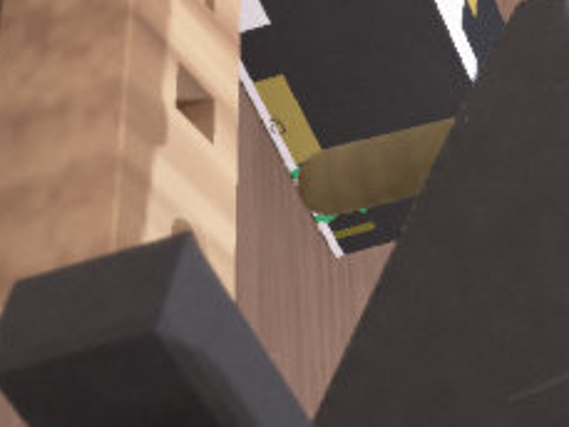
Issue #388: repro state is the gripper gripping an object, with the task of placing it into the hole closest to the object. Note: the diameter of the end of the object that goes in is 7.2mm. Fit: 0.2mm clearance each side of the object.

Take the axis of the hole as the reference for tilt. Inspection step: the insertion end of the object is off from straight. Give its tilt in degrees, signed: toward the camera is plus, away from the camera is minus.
7°
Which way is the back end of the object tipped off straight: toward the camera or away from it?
The back end is tipped away from the camera.
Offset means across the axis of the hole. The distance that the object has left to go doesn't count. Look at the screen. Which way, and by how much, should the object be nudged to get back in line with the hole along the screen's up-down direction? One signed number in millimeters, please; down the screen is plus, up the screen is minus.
+3.1 mm
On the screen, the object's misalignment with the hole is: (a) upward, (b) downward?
(a) upward
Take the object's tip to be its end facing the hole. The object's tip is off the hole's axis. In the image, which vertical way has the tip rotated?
Up
